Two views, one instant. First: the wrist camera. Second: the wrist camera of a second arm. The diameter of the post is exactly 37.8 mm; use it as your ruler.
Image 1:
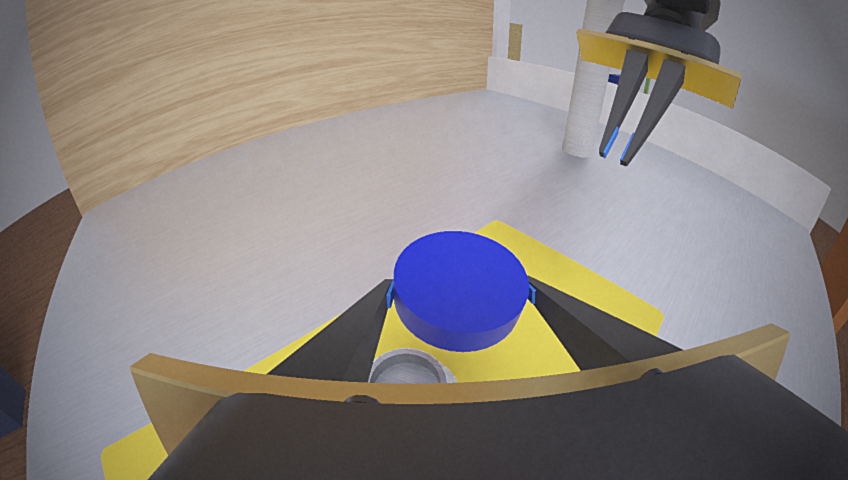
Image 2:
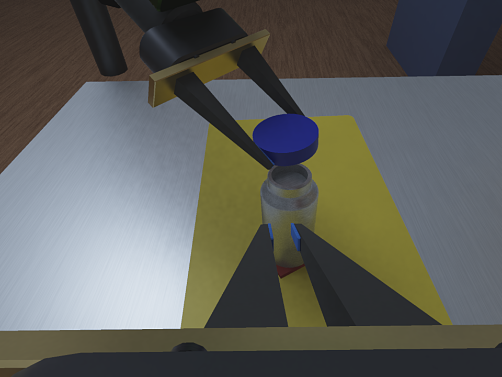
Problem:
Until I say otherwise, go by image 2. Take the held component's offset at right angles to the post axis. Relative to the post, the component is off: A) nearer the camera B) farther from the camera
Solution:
A
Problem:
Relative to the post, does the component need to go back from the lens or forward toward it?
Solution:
Back from the lens, 23.9 mm.
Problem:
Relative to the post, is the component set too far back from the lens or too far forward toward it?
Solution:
Too far forward toward the lens, 23.9 mm.
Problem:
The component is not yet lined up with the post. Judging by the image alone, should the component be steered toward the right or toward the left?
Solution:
Toward the right
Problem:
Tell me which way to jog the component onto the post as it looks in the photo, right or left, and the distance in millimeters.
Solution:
Right, 3.1 millimeters
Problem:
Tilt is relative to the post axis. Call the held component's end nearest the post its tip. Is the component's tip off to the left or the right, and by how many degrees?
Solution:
The right, 3°
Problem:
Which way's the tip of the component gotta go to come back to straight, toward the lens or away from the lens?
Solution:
Toward
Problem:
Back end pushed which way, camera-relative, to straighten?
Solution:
Away from the camera.
